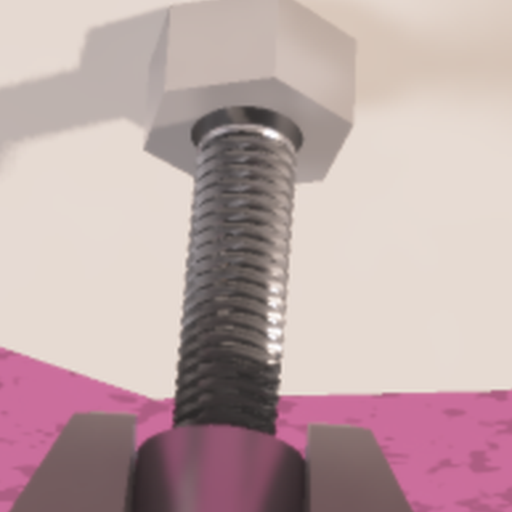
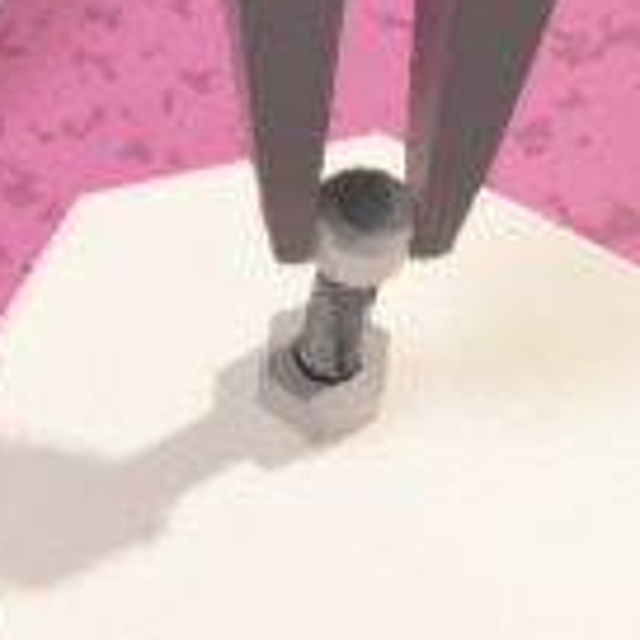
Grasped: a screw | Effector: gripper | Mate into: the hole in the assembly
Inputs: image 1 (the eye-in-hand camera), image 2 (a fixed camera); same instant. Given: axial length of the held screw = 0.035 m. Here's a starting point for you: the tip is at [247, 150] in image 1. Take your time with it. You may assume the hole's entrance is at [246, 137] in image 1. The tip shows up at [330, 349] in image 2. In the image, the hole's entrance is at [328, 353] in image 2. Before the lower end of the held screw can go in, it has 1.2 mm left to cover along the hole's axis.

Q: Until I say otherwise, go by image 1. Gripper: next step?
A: It's lined up and straight, so guide it straight in.
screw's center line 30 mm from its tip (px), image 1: [218, 502]
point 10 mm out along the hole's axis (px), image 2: [340, 316]
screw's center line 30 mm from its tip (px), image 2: [361, 228]
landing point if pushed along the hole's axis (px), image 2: [328, 353]
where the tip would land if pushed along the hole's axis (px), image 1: [247, 137]
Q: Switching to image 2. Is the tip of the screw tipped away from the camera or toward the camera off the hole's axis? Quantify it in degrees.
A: toward, 1°
